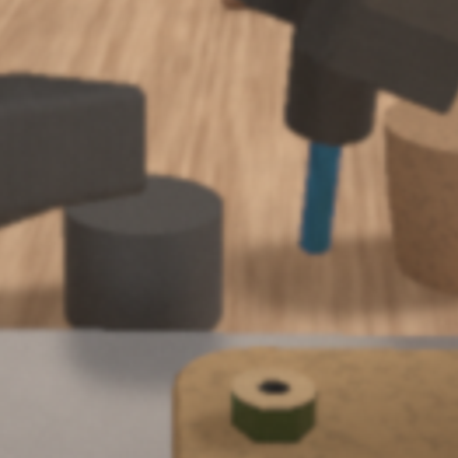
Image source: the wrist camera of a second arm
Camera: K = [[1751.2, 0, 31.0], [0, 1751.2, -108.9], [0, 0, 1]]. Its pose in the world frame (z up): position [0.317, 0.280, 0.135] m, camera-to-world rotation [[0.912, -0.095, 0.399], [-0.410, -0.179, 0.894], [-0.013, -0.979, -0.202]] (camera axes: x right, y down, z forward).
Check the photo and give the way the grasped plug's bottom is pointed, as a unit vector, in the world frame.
[0.05, 0.22, -0.97]
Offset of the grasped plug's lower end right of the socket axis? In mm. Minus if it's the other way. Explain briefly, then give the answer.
Bottom at x=313, y=249, socket at x=273, y=387
Gap along the axis ≈ 17.6 mm
Pushed straight in, it lands at x=311, y=383
Its miss has a component of 37.6 px right
Scale that way ≈ 8.26 px/mm
Offset = 37.6 / 8.26 = 4.6 mm
Answer: 4.6
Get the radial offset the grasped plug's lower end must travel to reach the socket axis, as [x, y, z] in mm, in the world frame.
[-4.8, 1.0, 0.0]
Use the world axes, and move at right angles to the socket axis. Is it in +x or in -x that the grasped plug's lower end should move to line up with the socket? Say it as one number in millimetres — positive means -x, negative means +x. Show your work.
Move right ≈ -4.5 mm, along [0.84, -0.54, 0.00]
Move away from the camera ≈ -1.7 mm, along [0.54, 0.84, 0.00]
x: -4.5 × 0.84 + -1.7 × 0.54 = -4.7 mm
Answer: 4.7
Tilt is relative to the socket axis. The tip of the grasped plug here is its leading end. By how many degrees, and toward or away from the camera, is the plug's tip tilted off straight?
12 degrees, away from the camera.
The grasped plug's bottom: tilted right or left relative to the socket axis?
left
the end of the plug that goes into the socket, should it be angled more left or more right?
right
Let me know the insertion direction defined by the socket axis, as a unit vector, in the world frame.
[0.00, 0.00, -1.00]
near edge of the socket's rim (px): x=273, y=396
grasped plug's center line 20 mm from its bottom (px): x=330, y=107
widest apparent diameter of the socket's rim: 35 px
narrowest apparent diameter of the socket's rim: 16 px
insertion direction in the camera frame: [0.01, 0.98, 0.20]
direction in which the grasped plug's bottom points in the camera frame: [-0.03, 0.91, 0.41]
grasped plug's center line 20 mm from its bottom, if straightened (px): x=317, y=90
